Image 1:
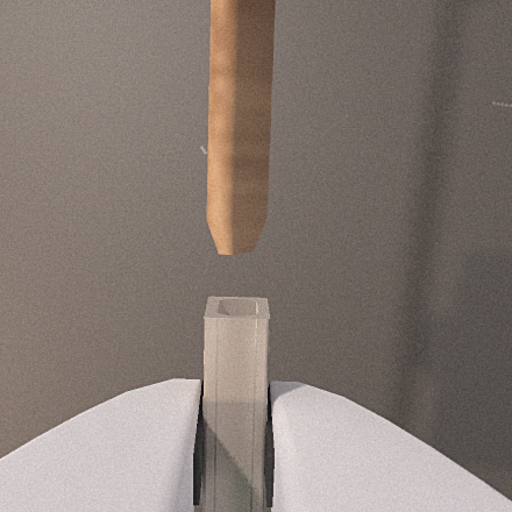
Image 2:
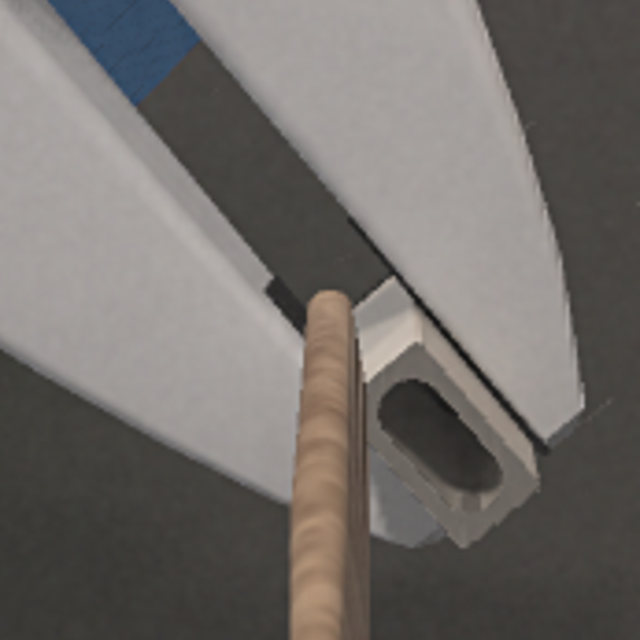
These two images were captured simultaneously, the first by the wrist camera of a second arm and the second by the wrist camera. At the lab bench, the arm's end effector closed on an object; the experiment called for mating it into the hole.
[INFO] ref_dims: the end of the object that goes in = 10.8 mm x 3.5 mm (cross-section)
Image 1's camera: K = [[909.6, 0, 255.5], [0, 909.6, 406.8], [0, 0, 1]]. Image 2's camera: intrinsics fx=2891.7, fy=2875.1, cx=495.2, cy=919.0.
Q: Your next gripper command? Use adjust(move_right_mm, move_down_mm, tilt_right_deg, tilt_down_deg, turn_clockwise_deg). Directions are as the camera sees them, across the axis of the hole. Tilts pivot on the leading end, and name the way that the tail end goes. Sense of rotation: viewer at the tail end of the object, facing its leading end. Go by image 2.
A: adjust(8.0, 10.0, 0, -1, -31)
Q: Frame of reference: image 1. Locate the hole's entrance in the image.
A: (237, 306)
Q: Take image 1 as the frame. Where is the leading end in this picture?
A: (236, 252)
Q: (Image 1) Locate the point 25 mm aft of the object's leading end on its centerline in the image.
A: (243, 30)
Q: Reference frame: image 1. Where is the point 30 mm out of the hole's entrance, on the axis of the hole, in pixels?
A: (242, 74)
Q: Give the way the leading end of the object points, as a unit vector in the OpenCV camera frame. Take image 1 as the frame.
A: [-0.03, 0.96, 0.27]
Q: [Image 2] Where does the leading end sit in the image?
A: (338, 348)
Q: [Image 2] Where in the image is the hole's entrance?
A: (440, 446)
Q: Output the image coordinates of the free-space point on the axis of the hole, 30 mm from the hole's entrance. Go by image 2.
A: (448, 546)
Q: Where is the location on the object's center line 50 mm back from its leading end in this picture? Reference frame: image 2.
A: (332, 530)
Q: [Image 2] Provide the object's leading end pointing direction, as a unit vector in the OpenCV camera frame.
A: [-0.04, -0.41, 0.91]
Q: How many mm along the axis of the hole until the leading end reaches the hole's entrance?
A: 9.0 mm
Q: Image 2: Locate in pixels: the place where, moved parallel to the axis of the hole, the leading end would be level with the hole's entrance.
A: (340, 324)
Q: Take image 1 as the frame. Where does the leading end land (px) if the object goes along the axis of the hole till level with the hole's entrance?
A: (235, 325)
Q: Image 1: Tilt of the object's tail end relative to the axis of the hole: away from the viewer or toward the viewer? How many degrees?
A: away, 1 deg
